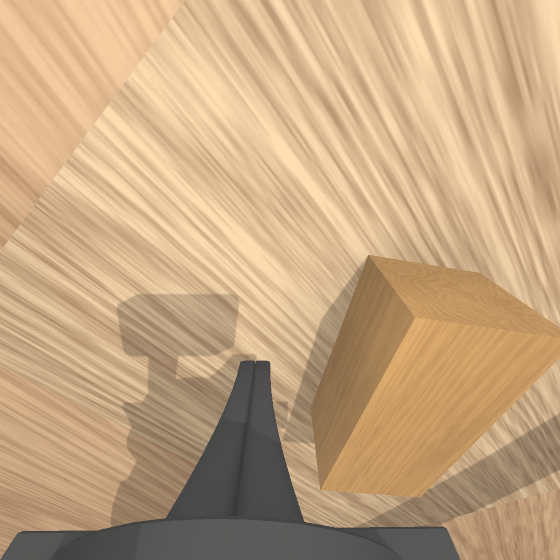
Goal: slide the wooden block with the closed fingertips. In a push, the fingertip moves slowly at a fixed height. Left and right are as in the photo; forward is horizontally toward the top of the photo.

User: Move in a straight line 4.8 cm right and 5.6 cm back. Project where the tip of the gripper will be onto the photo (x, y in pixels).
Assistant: (347, 434)

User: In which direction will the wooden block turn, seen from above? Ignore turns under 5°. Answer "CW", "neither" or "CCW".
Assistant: CCW
